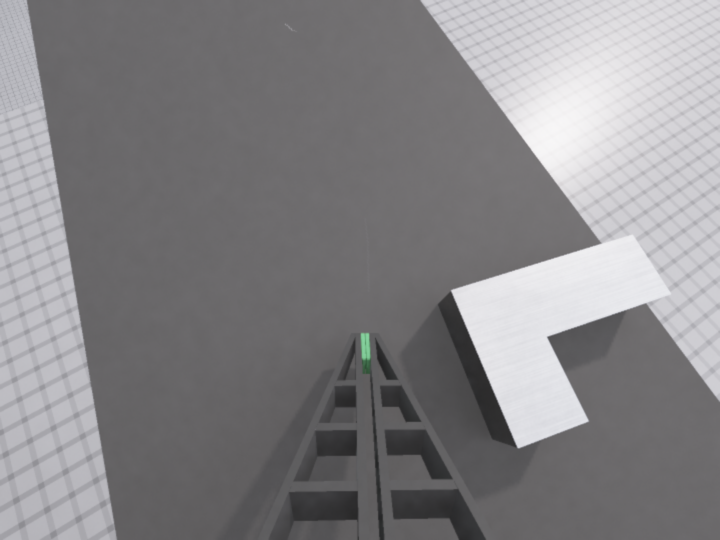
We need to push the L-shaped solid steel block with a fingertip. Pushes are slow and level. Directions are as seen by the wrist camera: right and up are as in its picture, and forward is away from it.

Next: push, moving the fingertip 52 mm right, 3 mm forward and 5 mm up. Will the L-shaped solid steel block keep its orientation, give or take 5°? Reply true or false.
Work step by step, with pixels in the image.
The push goes from (364, 340) to (486, 326).
In the image, it goes mostly right.
The center of mass is at (539, 321).
The push's line passes through the center of mass.
Pushing right, through the center of mass, slides it with almost no turn.
Answer: true
